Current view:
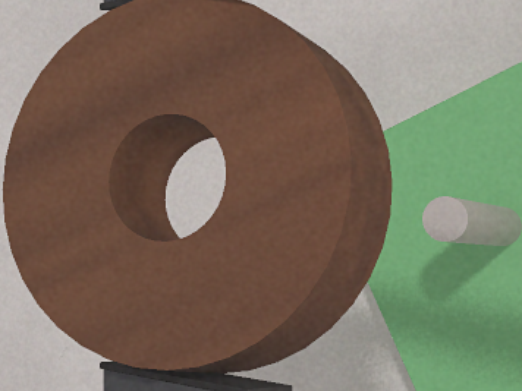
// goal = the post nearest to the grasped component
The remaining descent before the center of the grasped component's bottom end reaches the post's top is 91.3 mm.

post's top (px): x=445, y=219
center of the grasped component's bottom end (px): x=219, y=195
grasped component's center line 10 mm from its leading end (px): x=179, y=181
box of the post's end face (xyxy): [422, 196, 467, 241]
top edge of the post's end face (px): x=444, y=196
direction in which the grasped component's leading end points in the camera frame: [0.48, 0.14, 0.87]
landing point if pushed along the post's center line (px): x=442, y=222
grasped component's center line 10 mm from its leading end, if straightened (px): x=179, y=190
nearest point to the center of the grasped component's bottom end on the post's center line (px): x=223, y=189
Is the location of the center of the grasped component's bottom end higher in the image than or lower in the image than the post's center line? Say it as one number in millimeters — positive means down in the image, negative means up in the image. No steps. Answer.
0.6
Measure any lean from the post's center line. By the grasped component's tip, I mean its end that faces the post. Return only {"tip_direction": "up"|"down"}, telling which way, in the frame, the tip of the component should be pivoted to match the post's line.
{"tip_direction": "up"}
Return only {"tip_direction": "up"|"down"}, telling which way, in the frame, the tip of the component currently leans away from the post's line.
{"tip_direction": "down"}
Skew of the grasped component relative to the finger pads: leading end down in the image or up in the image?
down
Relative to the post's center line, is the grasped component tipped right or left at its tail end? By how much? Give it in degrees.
left, 0.3°
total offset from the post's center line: 0.7 mm
